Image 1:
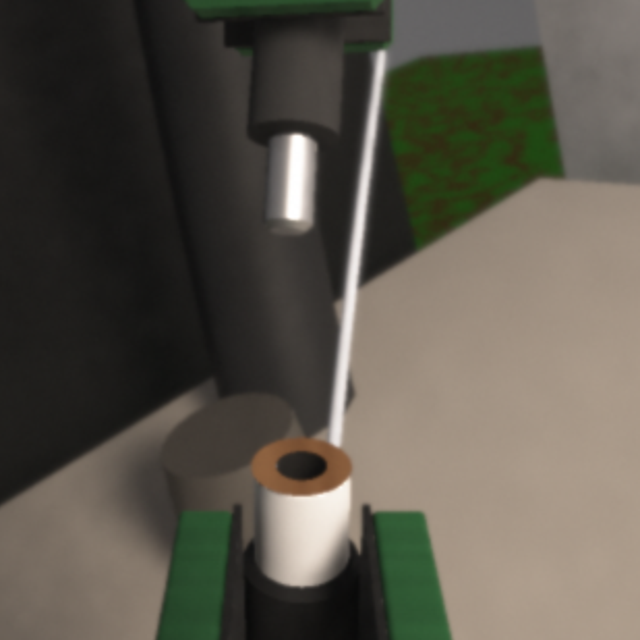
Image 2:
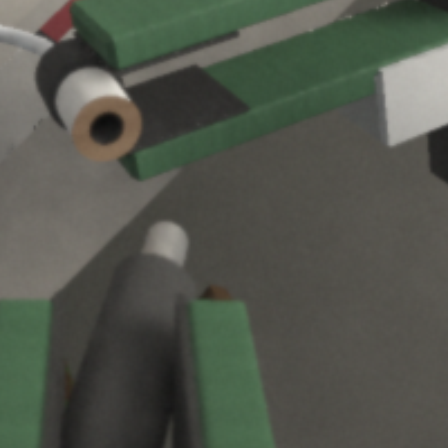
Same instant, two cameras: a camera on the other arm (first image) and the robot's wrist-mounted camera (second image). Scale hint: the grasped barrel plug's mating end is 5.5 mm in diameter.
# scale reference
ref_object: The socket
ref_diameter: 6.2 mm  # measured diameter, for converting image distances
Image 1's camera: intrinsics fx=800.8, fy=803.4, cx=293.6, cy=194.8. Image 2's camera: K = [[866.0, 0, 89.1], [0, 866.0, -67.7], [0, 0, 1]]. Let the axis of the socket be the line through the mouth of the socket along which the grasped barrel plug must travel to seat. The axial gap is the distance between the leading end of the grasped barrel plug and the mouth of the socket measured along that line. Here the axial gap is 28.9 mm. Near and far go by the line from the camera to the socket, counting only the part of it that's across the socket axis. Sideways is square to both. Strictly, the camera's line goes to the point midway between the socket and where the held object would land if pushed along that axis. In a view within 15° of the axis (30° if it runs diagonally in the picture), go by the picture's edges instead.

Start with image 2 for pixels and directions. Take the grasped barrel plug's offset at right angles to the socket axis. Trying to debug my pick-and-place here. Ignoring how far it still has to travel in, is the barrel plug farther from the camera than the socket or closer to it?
Farther
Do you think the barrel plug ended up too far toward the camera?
No
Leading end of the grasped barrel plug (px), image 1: x=287, y=231
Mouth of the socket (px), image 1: x=301, y=465
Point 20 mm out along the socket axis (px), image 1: x=302, y=308
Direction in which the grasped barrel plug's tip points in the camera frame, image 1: [-0.06, 0.96, -0.27]
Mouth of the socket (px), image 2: x=106, y=128
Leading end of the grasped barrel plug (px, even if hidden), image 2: x=168, y=236
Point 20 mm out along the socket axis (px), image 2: x=146, y=190
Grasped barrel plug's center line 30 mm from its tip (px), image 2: x=119, y=411
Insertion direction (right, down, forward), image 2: [-0.27, -0.24, 0.93]
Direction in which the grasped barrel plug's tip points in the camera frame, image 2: [0.26, -0.28, 0.93]
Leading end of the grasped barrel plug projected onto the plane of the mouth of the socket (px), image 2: x=107, y=137
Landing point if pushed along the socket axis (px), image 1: x=287, y=464
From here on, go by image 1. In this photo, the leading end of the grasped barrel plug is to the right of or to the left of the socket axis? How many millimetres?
Left, 2 mm
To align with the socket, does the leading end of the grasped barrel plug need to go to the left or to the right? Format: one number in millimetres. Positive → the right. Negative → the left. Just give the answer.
2
